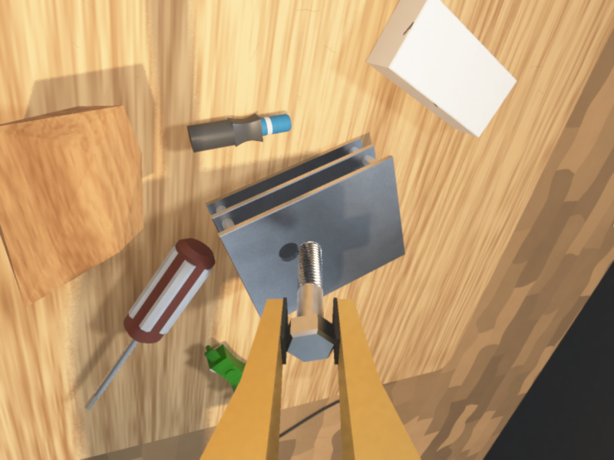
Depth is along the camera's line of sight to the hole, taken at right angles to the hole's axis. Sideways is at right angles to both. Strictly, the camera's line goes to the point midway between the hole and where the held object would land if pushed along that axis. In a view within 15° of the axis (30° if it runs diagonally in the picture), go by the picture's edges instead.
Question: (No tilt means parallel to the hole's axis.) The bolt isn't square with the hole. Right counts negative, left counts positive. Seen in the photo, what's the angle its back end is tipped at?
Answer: 23°
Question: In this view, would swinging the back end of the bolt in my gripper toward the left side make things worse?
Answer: Yes
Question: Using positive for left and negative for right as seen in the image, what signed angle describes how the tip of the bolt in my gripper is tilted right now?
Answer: -23°
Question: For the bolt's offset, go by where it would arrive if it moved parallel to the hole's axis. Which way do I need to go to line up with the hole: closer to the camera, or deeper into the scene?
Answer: Deeper into the scene.
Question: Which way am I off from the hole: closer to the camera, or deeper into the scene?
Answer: Closer to the camera.
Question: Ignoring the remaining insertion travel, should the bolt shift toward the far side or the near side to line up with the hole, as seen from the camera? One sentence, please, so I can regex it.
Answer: It should shift toward the far side.
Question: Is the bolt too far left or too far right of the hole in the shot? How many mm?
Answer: Right, 8 mm
